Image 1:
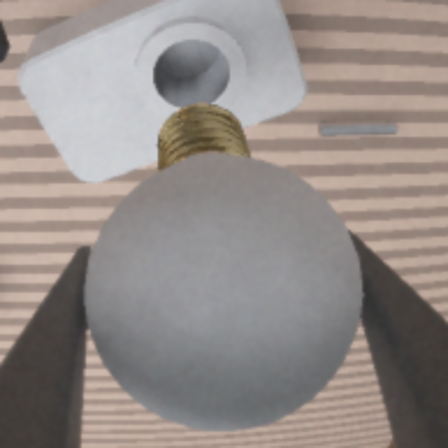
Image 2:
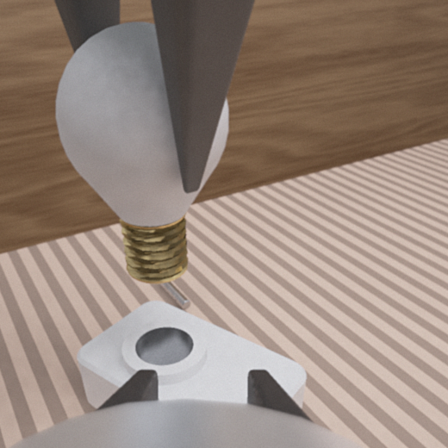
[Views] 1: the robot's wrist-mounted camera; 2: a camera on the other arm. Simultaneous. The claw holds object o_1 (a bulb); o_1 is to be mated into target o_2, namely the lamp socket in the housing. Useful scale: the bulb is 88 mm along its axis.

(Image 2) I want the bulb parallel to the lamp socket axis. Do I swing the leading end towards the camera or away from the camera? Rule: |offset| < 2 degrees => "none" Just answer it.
none

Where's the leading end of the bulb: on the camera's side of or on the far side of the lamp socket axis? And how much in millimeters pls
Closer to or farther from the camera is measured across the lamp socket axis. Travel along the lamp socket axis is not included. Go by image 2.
1.1 mm to the camera's side

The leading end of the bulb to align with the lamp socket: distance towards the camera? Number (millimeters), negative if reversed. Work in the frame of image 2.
-1.1

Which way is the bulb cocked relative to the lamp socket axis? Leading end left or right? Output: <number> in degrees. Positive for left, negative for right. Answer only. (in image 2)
0
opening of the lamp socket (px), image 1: (191, 75)
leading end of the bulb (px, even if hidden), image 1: (200, 140)
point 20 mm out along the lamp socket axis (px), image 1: (197, 101)
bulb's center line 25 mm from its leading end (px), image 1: (208, 192)
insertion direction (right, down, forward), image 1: [-0.03, -0.58, 0.82]
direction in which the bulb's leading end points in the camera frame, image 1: [-0.02, -0.58, 0.82]
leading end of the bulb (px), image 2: (157, 267)
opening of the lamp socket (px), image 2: (164, 345)
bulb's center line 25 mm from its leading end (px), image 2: (152, 212)
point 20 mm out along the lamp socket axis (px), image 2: (161, 311)
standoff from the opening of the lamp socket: 43.4 mm
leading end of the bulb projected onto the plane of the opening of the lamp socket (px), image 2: (165, 346)
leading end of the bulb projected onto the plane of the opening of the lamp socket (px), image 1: (188, 75)

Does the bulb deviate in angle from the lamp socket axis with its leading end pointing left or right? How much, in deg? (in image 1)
1 degree right

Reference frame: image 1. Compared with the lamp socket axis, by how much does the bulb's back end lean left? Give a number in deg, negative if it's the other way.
1
